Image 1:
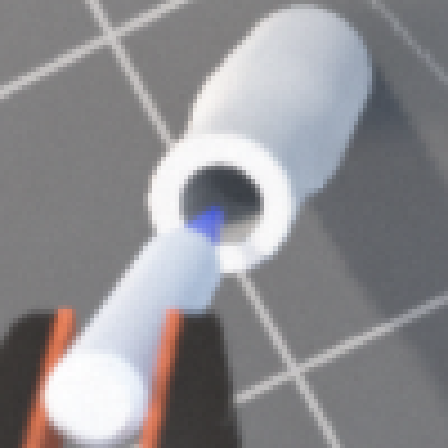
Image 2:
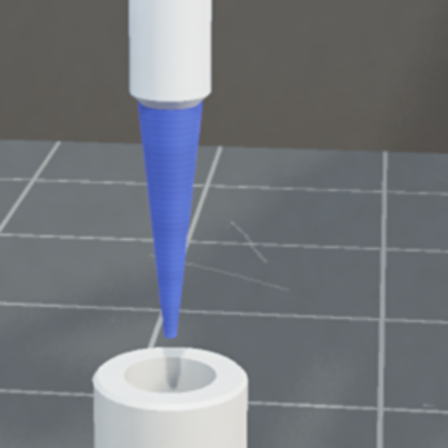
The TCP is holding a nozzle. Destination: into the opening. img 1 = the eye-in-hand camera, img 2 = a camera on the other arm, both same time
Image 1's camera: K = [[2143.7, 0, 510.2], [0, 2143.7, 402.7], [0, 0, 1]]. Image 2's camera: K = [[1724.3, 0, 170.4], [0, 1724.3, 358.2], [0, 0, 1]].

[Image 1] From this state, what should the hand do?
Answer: It's lined up and straight, so push it straight in.

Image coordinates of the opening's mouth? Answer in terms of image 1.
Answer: (221, 205)

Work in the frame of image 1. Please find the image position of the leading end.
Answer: (216, 213)

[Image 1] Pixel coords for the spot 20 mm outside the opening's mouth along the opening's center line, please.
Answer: (192, 250)

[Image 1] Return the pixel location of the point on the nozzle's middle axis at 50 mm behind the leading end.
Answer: (127, 351)

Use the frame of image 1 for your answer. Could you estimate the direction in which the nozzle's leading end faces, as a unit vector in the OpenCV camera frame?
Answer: [0.00, -0.29, 0.96]

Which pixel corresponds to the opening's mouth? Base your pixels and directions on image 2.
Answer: (170, 374)

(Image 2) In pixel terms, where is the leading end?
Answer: (170, 335)

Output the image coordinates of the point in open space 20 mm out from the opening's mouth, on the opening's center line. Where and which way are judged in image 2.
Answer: (170, 162)

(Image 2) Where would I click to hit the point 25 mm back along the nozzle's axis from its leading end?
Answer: (170, 61)

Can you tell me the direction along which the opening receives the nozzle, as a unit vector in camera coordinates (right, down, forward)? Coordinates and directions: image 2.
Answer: [0.00, 0.92, 0.38]

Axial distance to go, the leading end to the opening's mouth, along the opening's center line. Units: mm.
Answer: 3.9 mm

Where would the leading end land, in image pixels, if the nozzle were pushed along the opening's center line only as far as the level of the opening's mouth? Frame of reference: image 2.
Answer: (170, 374)

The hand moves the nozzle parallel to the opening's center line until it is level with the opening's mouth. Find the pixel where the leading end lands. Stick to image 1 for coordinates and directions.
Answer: (221, 205)
